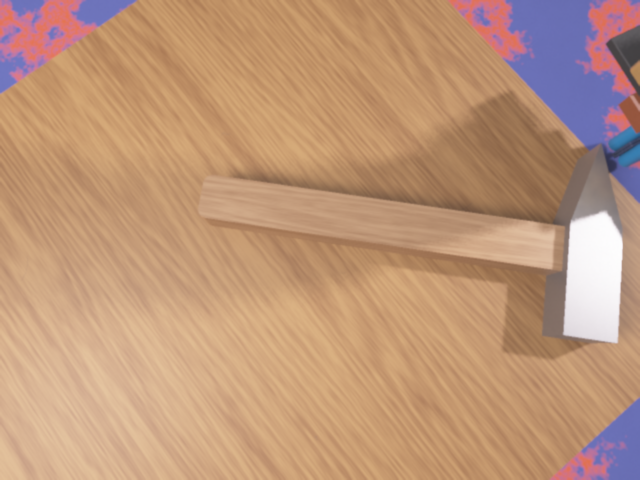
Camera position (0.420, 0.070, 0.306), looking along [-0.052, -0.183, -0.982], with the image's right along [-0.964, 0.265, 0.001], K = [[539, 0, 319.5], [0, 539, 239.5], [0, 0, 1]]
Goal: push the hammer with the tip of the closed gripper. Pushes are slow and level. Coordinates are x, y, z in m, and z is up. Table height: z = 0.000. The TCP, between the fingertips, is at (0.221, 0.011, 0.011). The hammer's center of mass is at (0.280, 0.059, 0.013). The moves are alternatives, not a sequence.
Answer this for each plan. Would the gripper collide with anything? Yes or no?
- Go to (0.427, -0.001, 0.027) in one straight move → Yes
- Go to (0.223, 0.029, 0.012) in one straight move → No
